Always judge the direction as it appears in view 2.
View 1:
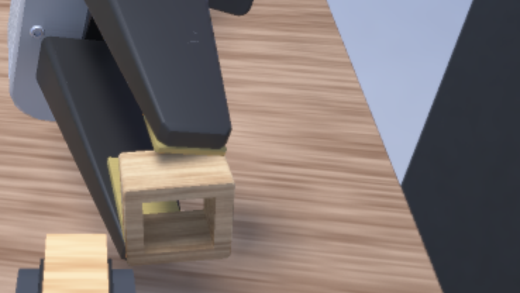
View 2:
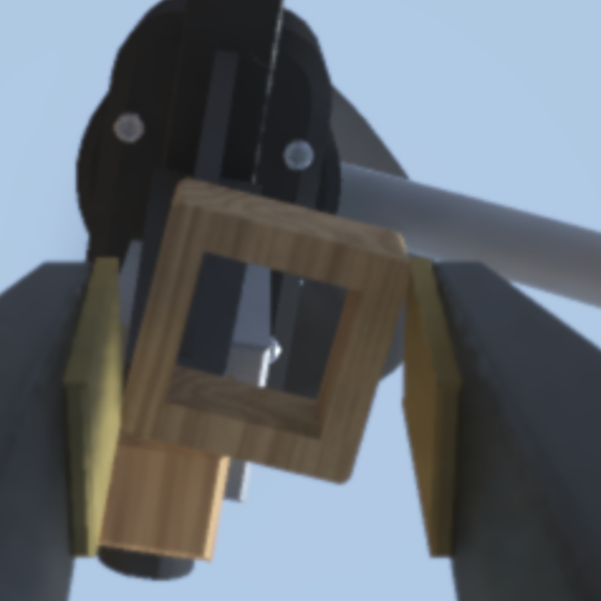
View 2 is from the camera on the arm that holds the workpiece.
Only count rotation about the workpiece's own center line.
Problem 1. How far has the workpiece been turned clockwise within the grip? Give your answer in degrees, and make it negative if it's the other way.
15
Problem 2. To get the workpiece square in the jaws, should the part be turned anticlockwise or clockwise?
anticlockwise
